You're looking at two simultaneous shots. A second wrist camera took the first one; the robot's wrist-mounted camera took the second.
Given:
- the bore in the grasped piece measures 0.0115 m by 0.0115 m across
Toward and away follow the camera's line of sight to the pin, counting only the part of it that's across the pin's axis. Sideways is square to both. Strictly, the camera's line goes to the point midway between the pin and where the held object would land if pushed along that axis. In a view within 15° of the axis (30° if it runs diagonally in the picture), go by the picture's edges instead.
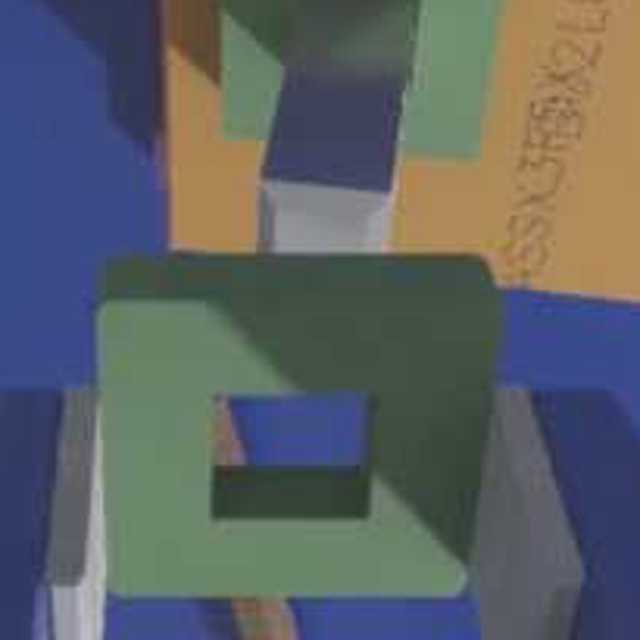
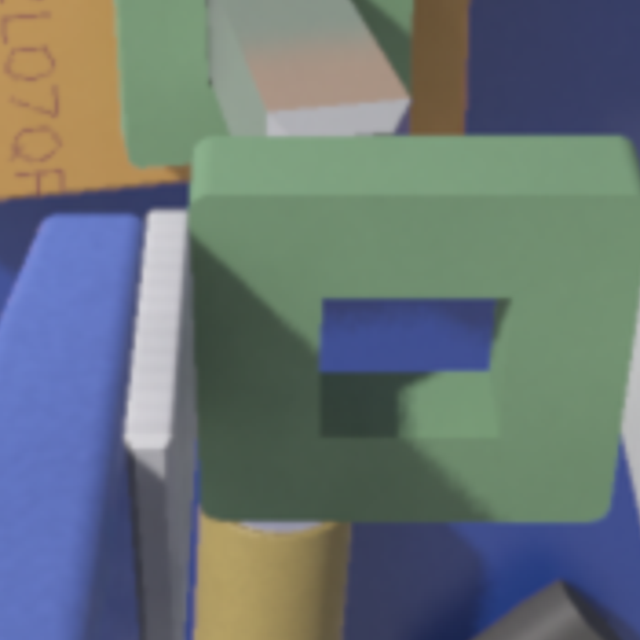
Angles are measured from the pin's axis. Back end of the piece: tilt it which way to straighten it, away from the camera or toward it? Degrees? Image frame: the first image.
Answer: Away from the camera, 10°
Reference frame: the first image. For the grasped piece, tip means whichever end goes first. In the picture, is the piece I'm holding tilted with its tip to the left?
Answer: Yes
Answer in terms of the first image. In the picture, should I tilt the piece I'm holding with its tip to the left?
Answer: No
